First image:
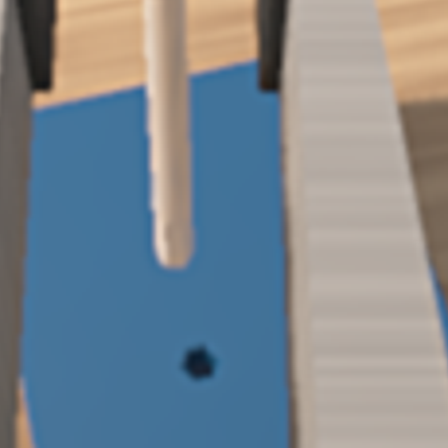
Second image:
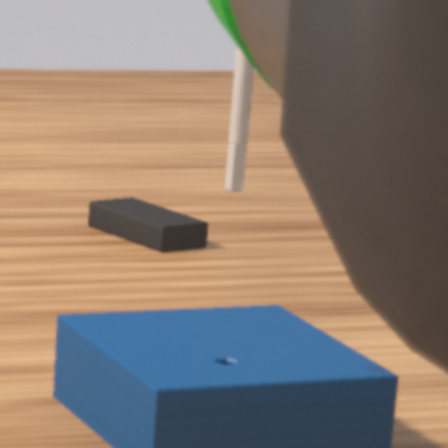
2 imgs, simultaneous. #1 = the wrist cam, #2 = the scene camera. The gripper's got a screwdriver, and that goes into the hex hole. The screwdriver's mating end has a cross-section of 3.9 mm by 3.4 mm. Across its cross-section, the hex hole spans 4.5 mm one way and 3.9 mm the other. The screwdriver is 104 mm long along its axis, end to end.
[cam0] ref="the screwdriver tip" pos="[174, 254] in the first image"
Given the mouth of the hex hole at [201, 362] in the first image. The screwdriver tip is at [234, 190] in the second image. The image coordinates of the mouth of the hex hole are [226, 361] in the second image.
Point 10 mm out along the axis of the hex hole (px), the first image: [199, 327]
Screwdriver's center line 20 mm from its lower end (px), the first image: [171, 158]
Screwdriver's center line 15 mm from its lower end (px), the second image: [240, 117]
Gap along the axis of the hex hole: 38.1 mm
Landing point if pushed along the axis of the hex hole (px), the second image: [220, 366]
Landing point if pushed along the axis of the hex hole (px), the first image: [184, 396]

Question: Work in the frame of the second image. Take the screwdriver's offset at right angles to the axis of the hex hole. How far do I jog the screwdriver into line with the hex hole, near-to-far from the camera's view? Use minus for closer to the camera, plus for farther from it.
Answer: +4.7 mm

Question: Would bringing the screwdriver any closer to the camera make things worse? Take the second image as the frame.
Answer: Yes

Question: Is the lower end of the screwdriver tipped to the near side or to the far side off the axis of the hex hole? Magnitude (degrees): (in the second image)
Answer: 1° to the near side

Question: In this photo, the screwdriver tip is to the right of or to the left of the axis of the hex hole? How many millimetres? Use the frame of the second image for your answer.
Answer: 1.1 mm left

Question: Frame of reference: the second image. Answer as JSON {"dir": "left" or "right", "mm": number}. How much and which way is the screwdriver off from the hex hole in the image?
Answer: {"dir": "left", "mm": 1.1}

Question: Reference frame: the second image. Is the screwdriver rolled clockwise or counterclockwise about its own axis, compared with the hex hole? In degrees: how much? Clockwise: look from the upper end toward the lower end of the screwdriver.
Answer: Hard to tell from this view: somewhere between 19° clockwise and 11° counterclockwise. I'd look again from closer, or from another side.

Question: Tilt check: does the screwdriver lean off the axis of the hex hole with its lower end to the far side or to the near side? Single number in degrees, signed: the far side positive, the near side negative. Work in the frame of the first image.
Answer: -1

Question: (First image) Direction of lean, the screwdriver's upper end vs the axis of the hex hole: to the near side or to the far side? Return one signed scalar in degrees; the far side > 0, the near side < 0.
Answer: 1

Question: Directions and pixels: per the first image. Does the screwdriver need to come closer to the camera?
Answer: No.

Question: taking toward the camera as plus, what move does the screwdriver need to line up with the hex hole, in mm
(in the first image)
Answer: -4.3 mm
